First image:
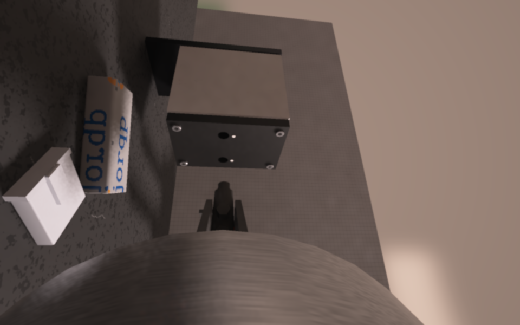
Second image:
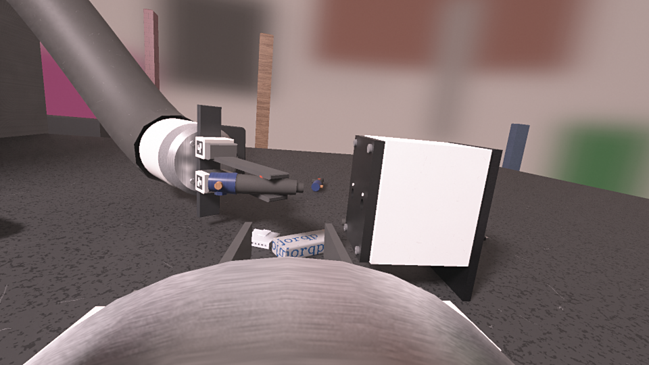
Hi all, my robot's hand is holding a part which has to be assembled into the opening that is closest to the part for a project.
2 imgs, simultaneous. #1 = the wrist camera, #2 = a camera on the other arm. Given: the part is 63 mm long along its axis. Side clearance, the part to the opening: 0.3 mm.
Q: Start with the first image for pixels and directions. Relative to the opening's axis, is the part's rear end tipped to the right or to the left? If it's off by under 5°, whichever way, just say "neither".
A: neither
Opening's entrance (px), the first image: [223, 135]
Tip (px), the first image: [224, 184]
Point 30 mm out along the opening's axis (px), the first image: [221, 175]
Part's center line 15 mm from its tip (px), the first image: [223, 208]
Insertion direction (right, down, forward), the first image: [-0.04, -0.84, 0.54]
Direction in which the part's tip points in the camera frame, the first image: [-0.04, -0.83, 0.55]
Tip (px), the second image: [303, 188]
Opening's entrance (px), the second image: [352, 193]
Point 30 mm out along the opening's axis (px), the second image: [311, 190]
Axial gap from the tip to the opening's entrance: 35.7 mm
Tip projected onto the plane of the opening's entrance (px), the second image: [352, 191]
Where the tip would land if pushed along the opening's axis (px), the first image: [226, 135]
